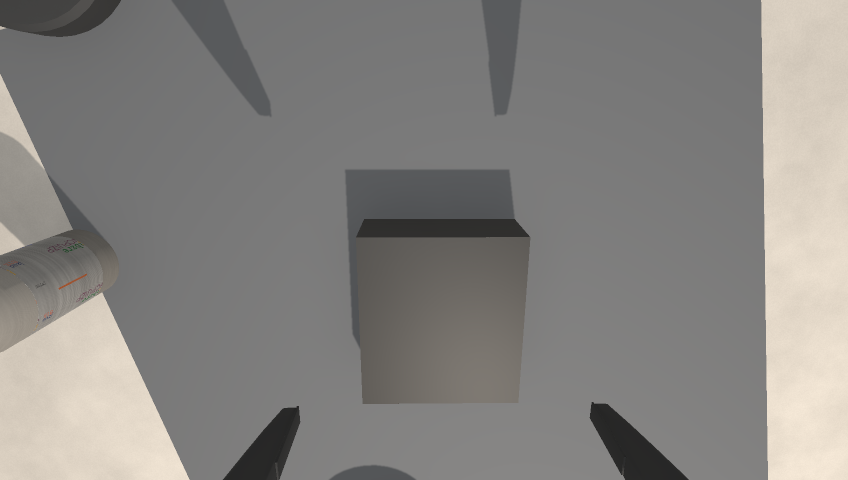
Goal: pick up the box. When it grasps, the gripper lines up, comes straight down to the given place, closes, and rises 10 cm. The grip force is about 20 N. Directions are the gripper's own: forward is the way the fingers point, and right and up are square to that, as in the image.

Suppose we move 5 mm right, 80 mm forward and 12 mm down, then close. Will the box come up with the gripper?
No

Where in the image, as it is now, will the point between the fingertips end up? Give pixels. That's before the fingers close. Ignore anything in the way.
(444, 333)

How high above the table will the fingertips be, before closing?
46 mm

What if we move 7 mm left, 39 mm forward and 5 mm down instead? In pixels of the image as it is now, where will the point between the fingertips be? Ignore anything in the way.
(424, 365)

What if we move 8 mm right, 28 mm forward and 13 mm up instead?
(462, 339)
